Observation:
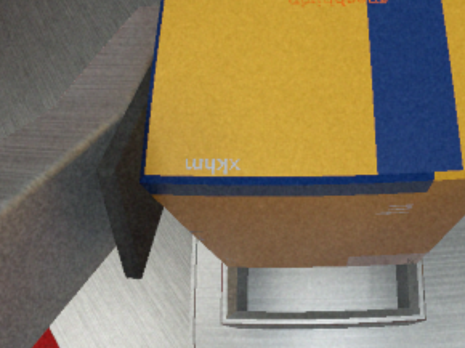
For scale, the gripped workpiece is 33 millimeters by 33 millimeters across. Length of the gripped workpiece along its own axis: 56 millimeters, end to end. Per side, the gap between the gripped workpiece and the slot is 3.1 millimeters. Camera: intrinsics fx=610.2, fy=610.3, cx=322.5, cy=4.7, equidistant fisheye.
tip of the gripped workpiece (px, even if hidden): (320, 178)
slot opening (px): (321, 227)
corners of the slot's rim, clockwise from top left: (239, 148), (400, 146), (410, 307), (235, 310)
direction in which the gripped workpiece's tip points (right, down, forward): [0.00, 0.53, 0.85]
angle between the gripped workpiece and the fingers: 53 deg
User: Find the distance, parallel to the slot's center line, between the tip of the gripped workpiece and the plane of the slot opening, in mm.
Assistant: Unclear from nearly end-on: about 28 to 43 mm. A side view would settle it.
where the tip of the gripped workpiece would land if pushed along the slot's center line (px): (320, 215)
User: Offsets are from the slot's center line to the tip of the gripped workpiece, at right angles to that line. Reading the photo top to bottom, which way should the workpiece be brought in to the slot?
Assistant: Toward the bottom
